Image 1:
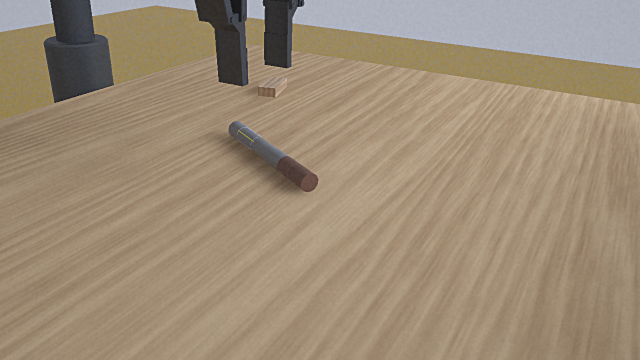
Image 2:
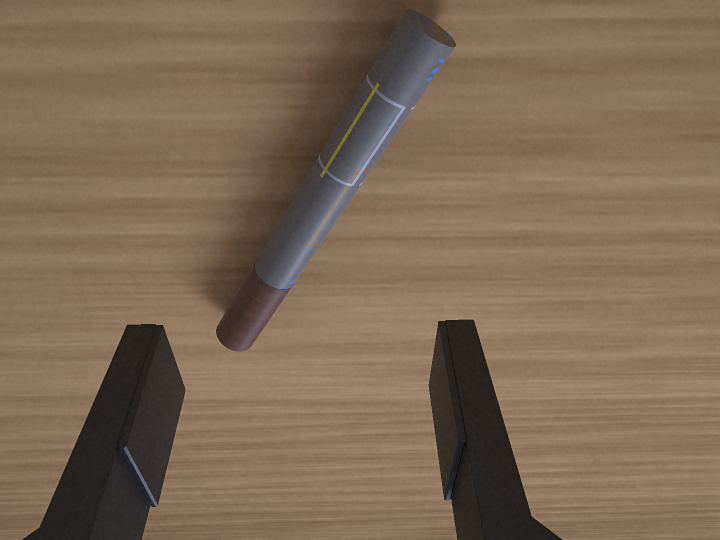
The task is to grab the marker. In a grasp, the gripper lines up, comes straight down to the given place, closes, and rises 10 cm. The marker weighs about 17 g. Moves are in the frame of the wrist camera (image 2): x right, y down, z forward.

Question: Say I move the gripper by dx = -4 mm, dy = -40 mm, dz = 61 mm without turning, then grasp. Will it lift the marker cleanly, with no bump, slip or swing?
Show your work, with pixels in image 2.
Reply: Open fingertips: [224, 210] and [398, 208]
Their height above the table: 5 mm
Way in: clear.
The fingers overlap it by 11 mm from their tips.
Width at the pads: 31 mm
Once gripped, the pads press on it head-on.
Weight: about 17 g
Center of mass: [311, 215], 0 mm horizontally from the middle of where it's gripped
The pads can hold that.
Answer: Yes.
